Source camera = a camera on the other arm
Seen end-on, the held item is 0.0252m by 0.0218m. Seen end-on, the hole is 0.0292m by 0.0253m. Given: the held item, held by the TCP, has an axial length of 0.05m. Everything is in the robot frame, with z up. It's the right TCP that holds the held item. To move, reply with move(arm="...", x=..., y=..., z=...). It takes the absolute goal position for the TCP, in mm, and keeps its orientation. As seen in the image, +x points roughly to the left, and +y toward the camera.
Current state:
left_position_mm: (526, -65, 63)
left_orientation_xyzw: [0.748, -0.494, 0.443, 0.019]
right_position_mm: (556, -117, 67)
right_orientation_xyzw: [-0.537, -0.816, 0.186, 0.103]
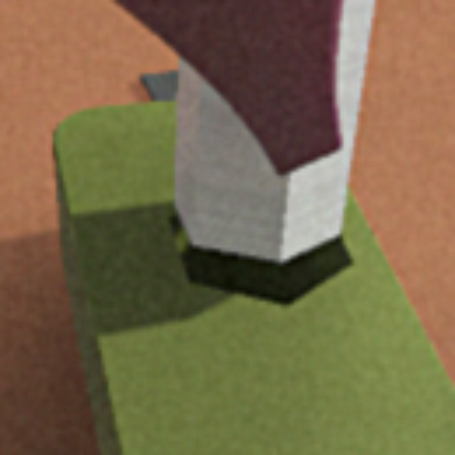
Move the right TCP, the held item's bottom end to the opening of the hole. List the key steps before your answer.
Now at (556, -117, 67)
Move by (-1, 0, -4)
x: 556 - 1 = 555
y: -117 + 0 = -117
z: 67 - 4 = 63
Answer: move(arm="right", x=555, y=-117, z=63)

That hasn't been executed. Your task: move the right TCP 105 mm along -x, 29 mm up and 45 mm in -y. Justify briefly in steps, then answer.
Now at (556, -117, 67)
Move by (-105, -45, 29)
x: 556 - 105 = 451
y: -117 - 45 = -162
z: 67 + 29 = 96
Answer: move(arm="right", x=451, y=-162, z=96)
